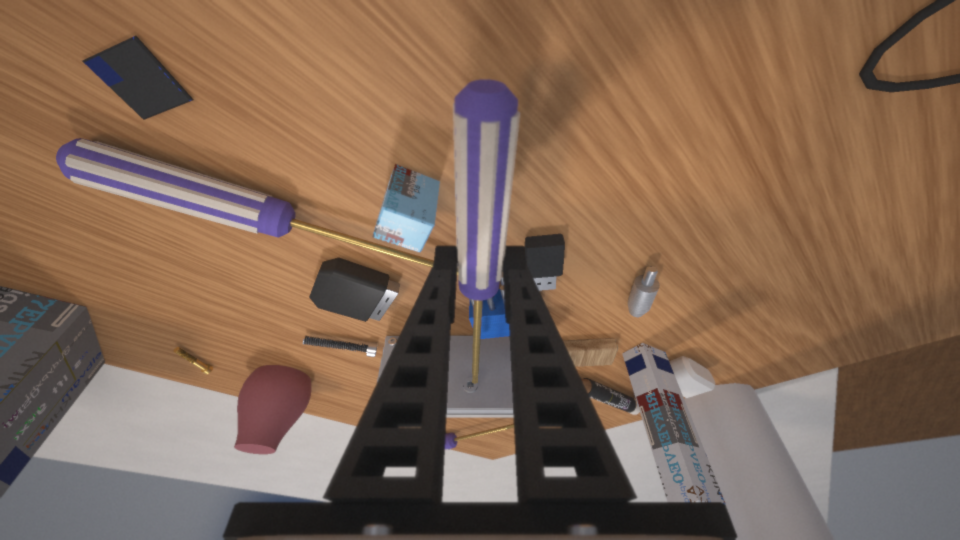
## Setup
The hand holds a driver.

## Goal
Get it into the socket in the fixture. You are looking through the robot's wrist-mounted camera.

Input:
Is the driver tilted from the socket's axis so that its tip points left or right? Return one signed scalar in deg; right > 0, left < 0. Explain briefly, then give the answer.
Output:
Tip at (475, 381)
50 mm back along its center line: (477, 327)
If it were straight, that would be at (475, 331)
The difference has a component of 2.0 px right
At about 2.34 px/mm, that's 2.0 / 2.34 = 0.9 mm
Its rear end leans asin(0.9 / 50) = 1° that way, so its tip points left
So: -1
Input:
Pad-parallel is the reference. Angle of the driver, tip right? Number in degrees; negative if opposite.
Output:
-2
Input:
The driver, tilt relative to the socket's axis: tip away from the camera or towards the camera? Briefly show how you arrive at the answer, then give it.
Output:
If it were straight, the driver would be seen about 24° from end-on
It's seen about 26° from end-on
Its rear end leans 26 - 24 = 2° away from the camera, so its tip points towards the camera
So: Towards
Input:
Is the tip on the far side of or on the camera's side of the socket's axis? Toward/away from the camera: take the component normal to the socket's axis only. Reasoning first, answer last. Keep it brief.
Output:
Tip at (475, 381), socket at (470, 384)
Gap along the axis ≈ 14.2 mm
Pushed straight in, it lands at (474, 391)
Its miss has a component of 7.7 px towards the camera
Scale that way ≈ 1.71 px/mm
Offset = 7.7 / 1.71 = 4.5 mm
So: Camera's side
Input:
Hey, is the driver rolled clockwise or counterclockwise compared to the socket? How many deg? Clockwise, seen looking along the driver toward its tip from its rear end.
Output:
Hard to tell from this view: somewhere between 29° clockwise and 11° counterclockwise. A closer look or another angle would help.
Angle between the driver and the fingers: 94°
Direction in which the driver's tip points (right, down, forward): [-0.03, 0.69, 0.72]
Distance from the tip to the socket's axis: 5.2 mm
